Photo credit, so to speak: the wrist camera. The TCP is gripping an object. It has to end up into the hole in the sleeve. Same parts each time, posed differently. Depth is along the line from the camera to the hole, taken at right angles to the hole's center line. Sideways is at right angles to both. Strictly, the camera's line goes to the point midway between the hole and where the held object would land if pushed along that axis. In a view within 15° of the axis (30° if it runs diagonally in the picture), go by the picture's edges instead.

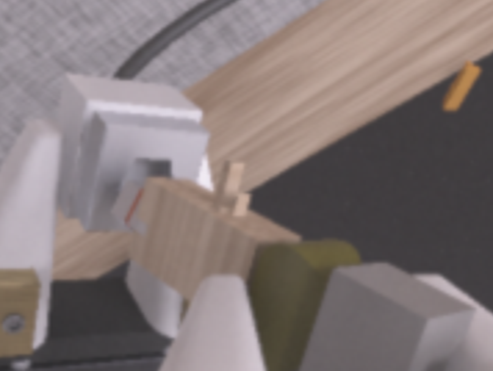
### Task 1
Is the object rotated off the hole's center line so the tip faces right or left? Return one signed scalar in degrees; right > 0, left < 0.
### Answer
-15
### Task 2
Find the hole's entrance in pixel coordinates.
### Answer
(148, 182)
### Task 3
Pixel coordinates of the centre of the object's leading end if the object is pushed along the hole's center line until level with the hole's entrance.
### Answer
(128, 194)

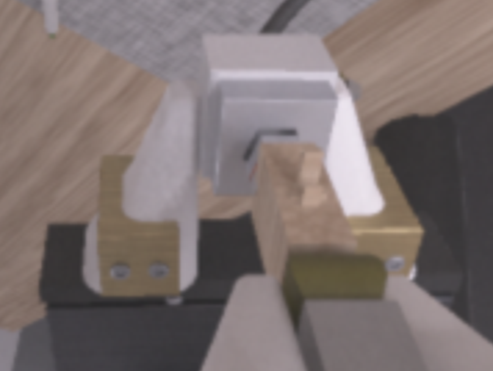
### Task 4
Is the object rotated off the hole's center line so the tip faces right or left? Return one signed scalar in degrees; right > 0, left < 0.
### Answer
0
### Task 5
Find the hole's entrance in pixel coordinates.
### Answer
(273, 150)
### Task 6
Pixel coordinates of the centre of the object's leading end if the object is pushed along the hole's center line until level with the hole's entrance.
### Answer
(273, 150)

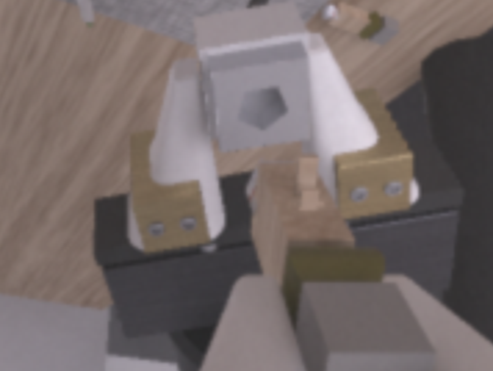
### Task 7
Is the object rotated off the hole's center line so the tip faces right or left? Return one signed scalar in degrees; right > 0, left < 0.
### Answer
-3
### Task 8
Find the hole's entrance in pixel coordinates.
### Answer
(262, 108)
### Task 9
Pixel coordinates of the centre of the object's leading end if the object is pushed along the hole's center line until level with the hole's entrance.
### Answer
(252, 106)

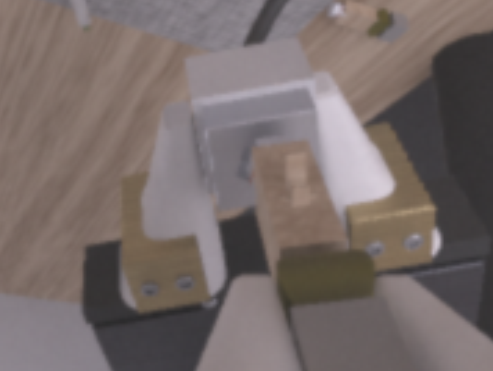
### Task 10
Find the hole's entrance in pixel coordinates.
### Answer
(264, 164)
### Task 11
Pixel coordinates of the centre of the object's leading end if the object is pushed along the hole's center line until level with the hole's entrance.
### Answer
(270, 142)

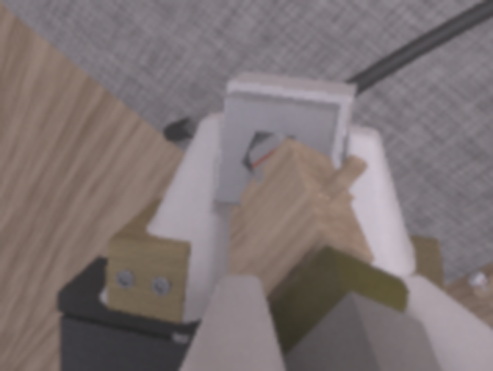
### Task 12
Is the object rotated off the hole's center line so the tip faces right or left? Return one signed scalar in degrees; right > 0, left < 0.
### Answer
-20
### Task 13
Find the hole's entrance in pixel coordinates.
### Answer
(271, 158)
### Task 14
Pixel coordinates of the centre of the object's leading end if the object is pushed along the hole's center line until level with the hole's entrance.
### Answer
(279, 152)
